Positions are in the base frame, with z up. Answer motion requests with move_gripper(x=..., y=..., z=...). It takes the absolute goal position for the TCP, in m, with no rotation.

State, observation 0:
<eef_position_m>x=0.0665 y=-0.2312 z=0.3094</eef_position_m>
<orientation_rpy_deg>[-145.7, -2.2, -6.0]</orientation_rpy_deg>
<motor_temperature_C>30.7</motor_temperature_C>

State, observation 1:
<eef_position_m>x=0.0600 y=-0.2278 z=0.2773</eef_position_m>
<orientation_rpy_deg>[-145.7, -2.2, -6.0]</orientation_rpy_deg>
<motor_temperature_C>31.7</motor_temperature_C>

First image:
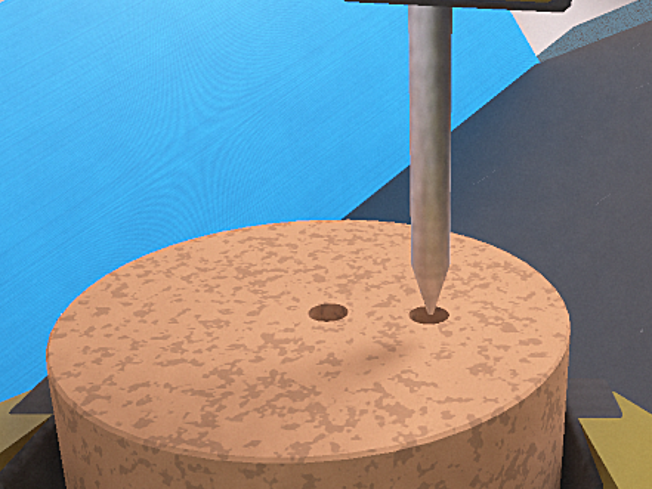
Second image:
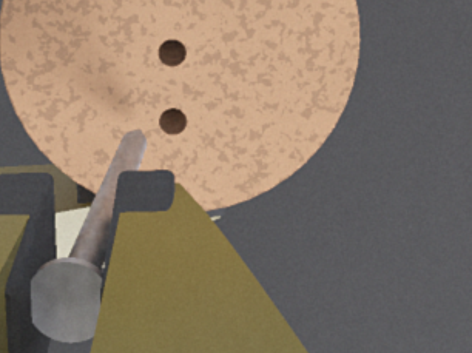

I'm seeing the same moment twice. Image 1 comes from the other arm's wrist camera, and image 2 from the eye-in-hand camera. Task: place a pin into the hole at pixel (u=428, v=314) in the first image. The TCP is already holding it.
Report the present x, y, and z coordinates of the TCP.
x=0.0600 y=-0.2278 z=0.2773

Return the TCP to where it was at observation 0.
move_gripper(x=0.0665, y=-0.2312, z=0.3094)
